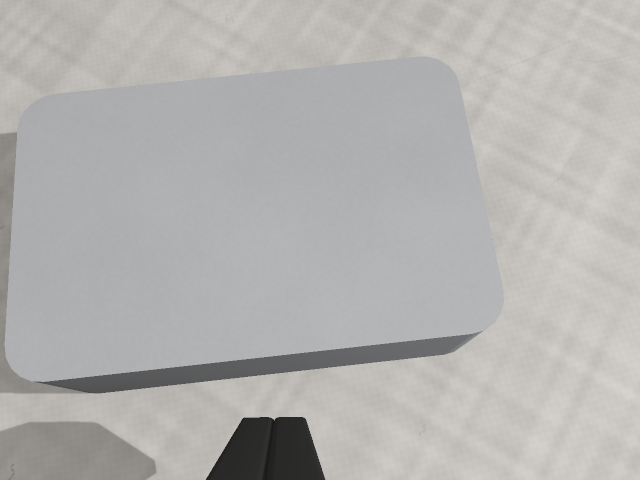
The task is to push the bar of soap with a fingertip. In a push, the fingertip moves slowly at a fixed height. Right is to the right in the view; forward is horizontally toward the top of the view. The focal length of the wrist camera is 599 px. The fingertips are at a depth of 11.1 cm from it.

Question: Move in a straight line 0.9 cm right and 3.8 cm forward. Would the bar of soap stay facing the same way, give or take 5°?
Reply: No

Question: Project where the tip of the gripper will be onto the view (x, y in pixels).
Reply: (323, 244)

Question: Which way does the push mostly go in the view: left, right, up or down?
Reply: up

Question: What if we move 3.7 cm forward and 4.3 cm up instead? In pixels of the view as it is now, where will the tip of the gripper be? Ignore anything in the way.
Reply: (255, 155)
